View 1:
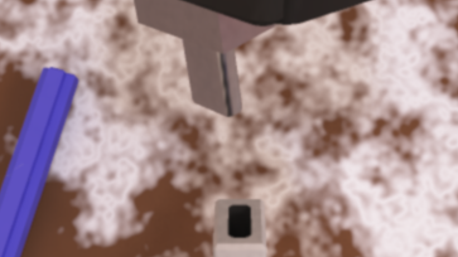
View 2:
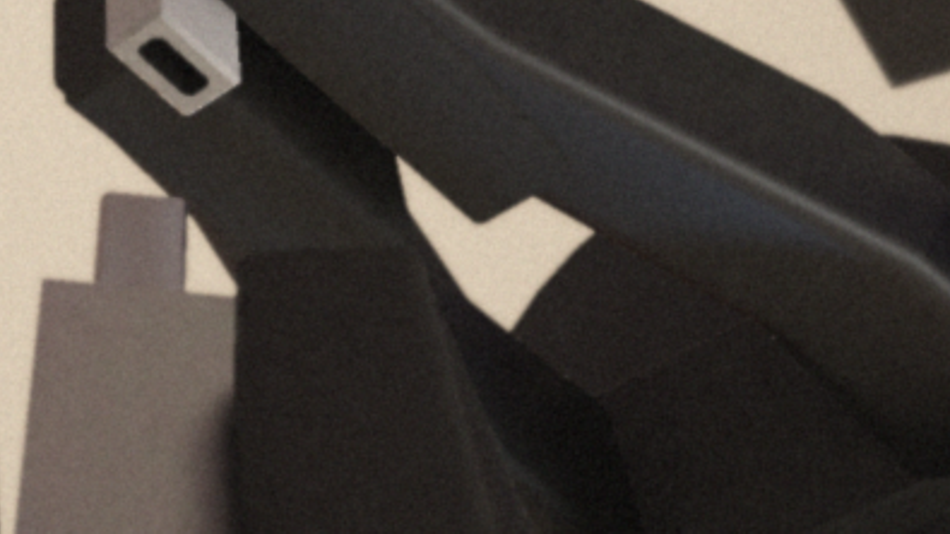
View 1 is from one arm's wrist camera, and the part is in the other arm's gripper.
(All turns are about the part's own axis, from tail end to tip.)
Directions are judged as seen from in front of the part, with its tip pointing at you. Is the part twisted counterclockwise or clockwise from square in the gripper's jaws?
Counterclockwise
